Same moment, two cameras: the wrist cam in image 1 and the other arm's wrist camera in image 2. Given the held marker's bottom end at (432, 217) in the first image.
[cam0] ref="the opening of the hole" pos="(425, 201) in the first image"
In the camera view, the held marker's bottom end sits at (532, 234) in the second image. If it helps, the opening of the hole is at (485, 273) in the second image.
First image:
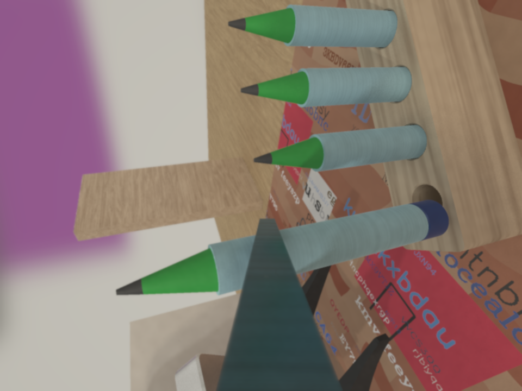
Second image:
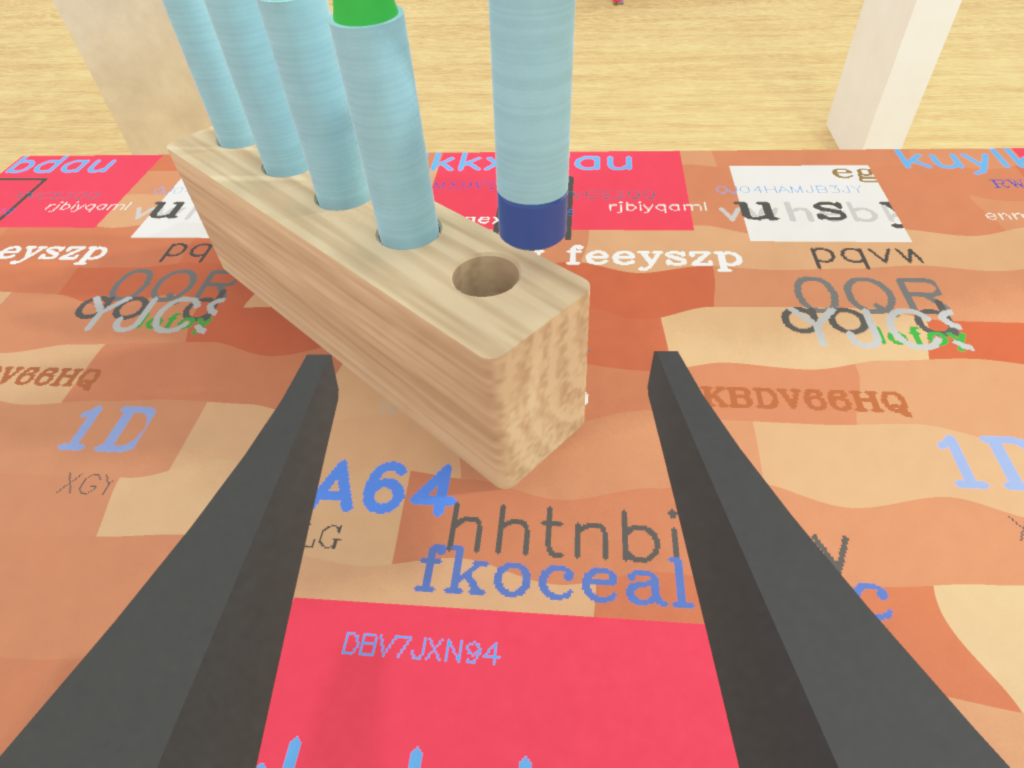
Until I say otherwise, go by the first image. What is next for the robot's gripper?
Tilt the held marker's back end 2° to the far side, pivoting on its leading end. Move the held marker 7.8 mm toward the top of the picture and 9.7 mm to the far side. Then push it straight in.
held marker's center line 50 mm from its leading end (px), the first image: (337, 240)
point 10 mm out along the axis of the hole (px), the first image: (409, 205)
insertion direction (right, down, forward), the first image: [0.94, -0.15, 0.30]
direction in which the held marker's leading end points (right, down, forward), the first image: [0.93, -0.14, 0.34]
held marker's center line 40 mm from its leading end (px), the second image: (532, 59)
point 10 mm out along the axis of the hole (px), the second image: (481, 240)
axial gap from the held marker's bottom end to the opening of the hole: 9.3 mm
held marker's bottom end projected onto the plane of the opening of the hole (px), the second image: (533, 265)
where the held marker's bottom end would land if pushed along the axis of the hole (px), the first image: (448, 214)
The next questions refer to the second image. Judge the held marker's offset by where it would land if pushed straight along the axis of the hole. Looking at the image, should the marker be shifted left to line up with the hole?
Yes
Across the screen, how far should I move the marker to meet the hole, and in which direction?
12.3 mm to the left
